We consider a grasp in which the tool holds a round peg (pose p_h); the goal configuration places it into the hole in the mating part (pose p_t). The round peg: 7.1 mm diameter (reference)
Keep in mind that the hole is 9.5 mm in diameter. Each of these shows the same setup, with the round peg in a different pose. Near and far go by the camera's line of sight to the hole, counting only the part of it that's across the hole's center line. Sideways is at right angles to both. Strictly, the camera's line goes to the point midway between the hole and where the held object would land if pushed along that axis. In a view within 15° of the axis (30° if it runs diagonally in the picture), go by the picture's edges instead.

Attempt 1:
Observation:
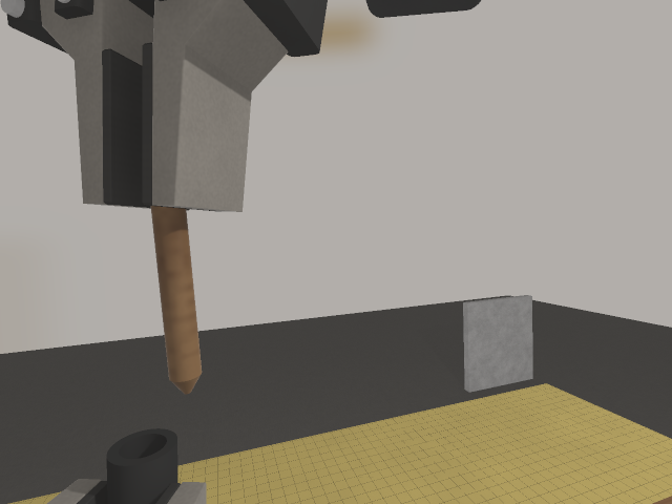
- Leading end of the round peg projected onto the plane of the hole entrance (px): [188, 435]
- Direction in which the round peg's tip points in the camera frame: [0.05, 0.99, 0.10]

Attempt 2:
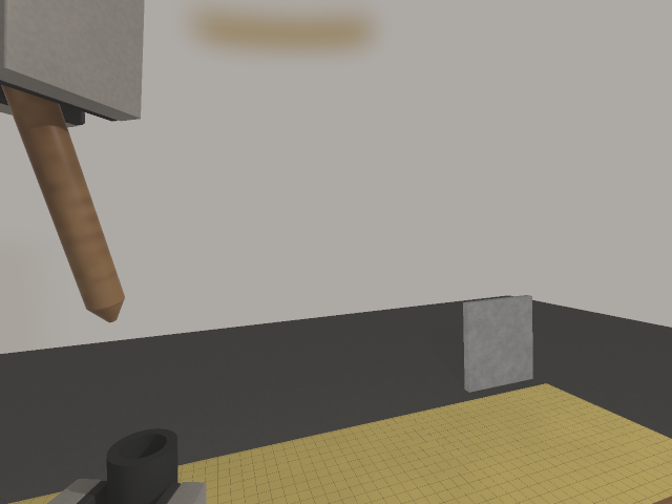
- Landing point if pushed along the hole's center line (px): [115, 454]
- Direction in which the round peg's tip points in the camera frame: [0.14, 0.95, 0.28]

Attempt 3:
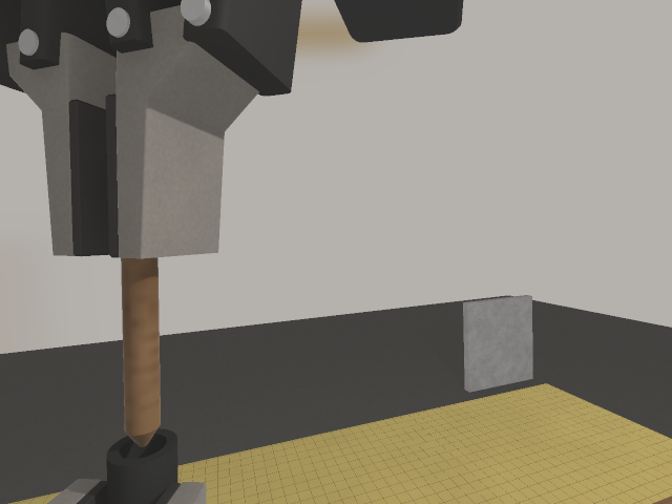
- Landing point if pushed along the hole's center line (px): [143, 445]
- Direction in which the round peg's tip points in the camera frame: [-0.01, 1.00, 0.05]

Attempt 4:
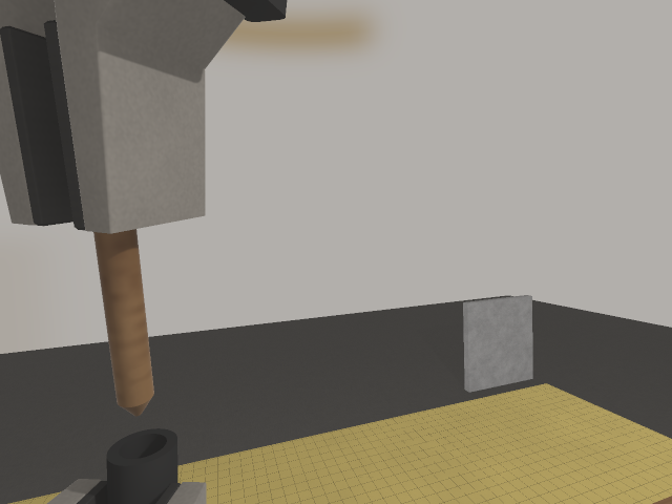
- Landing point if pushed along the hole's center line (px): [138, 449]
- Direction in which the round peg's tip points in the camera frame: [-0.03, 0.97, 0.24]
